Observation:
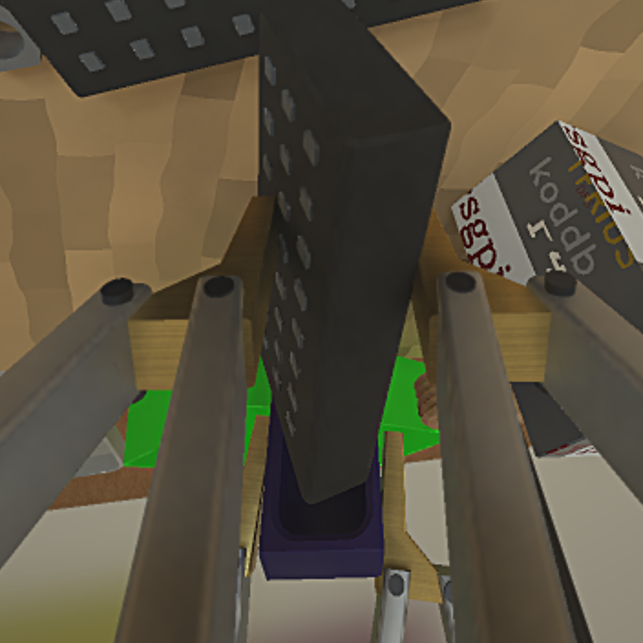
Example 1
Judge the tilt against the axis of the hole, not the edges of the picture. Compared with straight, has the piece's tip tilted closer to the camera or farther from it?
Closer to the camera.
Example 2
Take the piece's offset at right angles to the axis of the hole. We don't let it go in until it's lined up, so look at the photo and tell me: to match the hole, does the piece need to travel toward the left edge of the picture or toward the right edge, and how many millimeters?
Toward the right edge, 3.9 mm
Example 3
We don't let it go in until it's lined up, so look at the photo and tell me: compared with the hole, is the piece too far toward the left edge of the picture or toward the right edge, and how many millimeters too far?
Toward the left edge, 3.9 mm
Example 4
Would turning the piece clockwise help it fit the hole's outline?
Yes.
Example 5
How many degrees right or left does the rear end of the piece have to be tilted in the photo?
5.7° left.
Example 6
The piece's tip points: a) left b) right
a
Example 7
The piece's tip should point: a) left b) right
b
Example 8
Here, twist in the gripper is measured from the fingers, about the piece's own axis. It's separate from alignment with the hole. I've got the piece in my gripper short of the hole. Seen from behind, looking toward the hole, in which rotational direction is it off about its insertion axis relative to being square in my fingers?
Counter-clockwise
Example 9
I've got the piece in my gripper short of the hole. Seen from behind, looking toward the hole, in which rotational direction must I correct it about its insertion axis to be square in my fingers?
Clockwise
